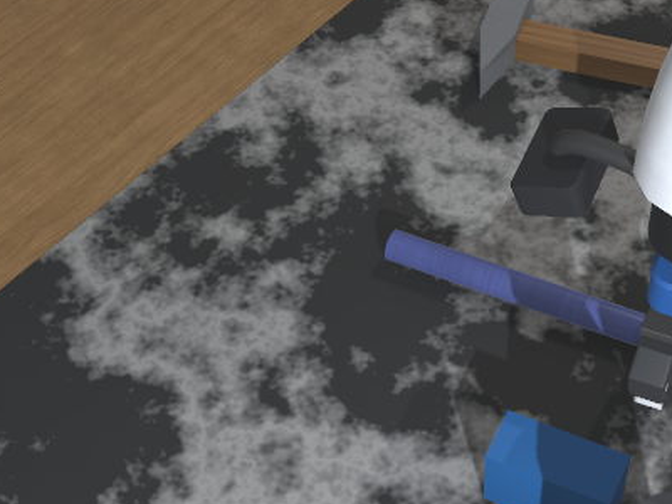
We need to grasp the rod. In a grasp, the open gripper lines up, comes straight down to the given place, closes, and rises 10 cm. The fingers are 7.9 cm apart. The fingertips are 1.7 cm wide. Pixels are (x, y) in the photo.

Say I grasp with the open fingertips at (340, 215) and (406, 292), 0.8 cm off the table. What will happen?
A finger catches its edge, and pushes it aside.
